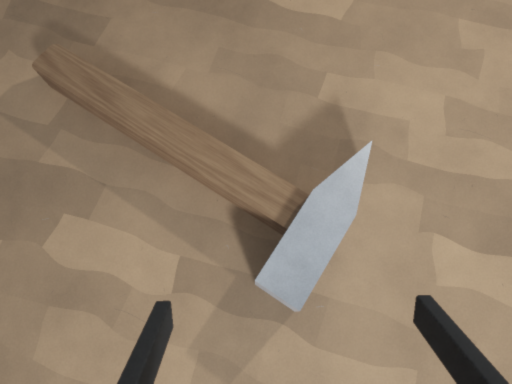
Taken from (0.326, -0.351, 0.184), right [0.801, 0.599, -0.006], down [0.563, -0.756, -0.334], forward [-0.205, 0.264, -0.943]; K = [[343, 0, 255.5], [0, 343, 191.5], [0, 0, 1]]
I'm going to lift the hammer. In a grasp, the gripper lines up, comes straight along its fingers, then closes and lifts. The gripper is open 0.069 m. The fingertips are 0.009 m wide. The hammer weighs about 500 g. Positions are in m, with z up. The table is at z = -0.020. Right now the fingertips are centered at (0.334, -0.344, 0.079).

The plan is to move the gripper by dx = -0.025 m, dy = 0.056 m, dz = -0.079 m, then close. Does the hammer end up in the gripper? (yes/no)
no

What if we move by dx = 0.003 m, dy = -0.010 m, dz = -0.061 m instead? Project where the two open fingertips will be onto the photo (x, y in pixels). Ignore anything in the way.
(195, 336) and (350, 332)

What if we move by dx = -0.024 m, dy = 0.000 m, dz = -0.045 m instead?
(155, 277) and (317, 273)

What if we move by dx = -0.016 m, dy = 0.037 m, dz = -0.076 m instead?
(229, 234) and (358, 231)

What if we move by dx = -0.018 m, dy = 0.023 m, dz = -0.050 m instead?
(202, 244) and (354, 241)

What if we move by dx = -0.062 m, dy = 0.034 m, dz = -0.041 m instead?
(142, 165) and (291, 162)

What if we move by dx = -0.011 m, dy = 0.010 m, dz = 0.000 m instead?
(167, 260) and (395, 255)

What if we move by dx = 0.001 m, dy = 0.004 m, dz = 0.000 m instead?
(183, 302) and (421, 297)
